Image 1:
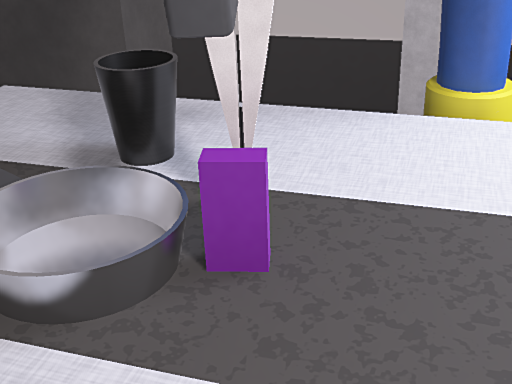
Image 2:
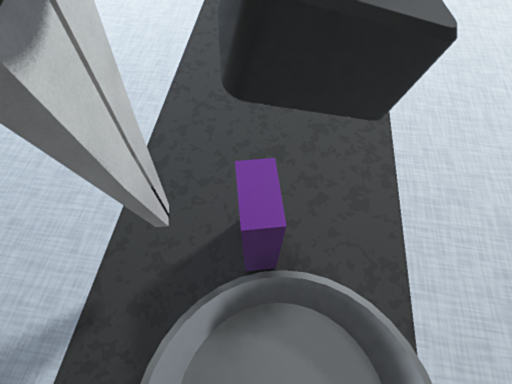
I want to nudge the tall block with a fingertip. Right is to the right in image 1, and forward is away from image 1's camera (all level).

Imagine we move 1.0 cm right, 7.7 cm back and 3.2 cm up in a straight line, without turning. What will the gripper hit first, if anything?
The tall block
